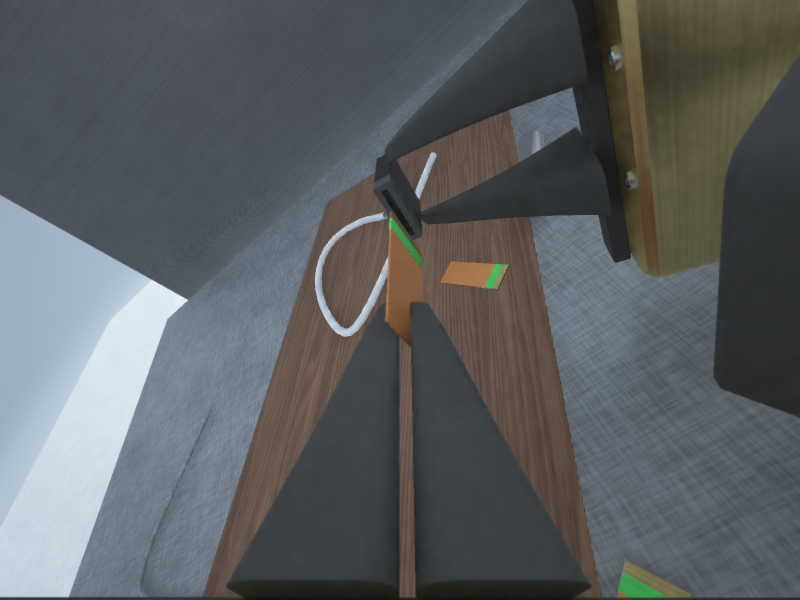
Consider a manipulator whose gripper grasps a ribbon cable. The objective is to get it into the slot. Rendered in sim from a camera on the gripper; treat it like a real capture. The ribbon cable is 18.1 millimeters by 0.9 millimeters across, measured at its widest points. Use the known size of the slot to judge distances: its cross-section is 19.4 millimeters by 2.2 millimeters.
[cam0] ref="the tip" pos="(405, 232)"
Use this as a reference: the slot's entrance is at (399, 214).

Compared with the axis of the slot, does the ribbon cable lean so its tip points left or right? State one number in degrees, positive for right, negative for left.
0

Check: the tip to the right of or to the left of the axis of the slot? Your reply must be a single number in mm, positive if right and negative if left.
2.2

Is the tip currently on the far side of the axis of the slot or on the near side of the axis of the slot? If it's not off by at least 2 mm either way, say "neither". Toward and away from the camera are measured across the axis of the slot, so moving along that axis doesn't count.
Far side

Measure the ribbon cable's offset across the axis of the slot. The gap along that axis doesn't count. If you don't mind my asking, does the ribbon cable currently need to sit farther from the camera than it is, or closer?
closer

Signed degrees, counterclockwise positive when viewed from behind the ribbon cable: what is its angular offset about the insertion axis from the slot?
+3

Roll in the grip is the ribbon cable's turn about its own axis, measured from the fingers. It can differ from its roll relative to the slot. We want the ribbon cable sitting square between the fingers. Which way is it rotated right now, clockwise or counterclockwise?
Right now it's rotated counterclockwise, by 31°.

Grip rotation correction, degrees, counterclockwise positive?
-31°
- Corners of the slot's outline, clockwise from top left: (381, 192), (387, 189), (415, 234), (409, 236)
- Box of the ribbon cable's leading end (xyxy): [389, 210, 420, 251]
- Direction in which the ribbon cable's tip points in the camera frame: [0.00, -0.69, 0.72]
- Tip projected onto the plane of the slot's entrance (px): (405, 220)
